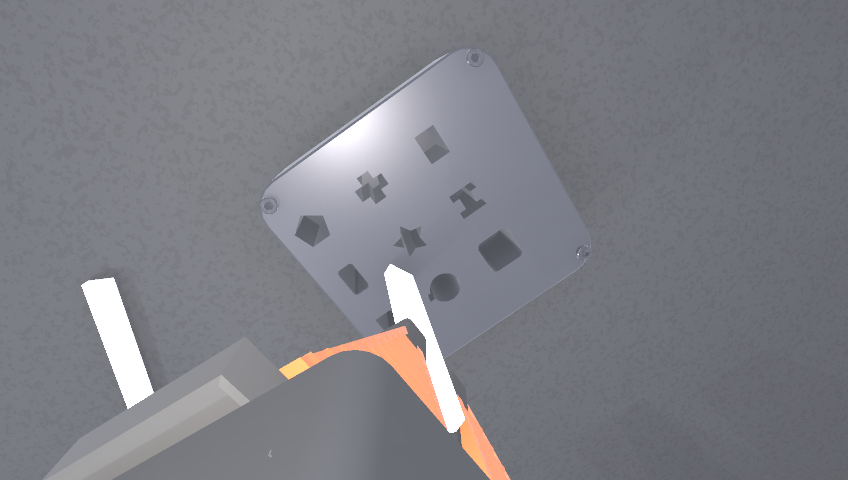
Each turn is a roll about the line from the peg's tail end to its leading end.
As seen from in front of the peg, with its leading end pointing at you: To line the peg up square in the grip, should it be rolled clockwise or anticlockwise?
Anticlockwise
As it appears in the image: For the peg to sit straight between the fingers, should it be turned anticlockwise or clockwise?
Clockwise
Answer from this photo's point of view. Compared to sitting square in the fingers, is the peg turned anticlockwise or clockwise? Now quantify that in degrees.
Anticlockwise, 23.9°
